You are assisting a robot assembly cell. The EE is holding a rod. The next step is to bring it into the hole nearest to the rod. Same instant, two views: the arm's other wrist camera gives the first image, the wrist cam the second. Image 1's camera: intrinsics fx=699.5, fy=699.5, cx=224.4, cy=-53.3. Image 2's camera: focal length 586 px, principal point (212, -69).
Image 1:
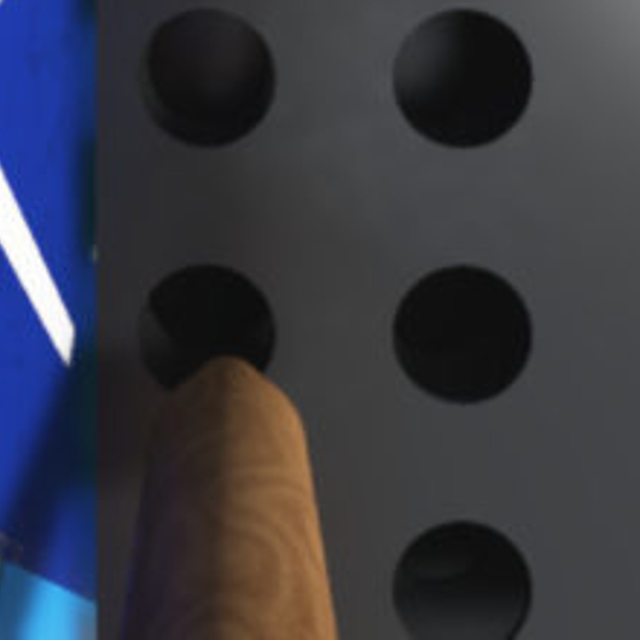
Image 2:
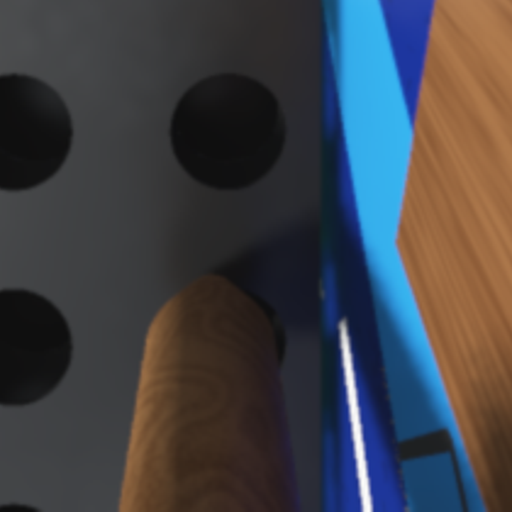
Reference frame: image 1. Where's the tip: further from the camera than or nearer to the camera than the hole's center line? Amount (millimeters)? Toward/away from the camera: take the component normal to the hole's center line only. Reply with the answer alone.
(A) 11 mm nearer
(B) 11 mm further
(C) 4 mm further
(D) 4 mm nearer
B
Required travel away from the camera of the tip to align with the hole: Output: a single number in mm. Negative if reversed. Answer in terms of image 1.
-11
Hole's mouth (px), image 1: (206, 333)
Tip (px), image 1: (226, 388)
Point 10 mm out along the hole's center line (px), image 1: (204, 363)
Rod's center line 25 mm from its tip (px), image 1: (227, 483)
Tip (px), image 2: (211, 301)
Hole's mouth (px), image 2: (228, 346)
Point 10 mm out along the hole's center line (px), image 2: (229, 377)
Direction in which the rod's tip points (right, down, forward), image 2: [0.00, 0.00, 1.00]
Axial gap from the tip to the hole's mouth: 0 mm
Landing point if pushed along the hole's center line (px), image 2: (211, 300)
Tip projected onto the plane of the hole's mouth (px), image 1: (226, 388)
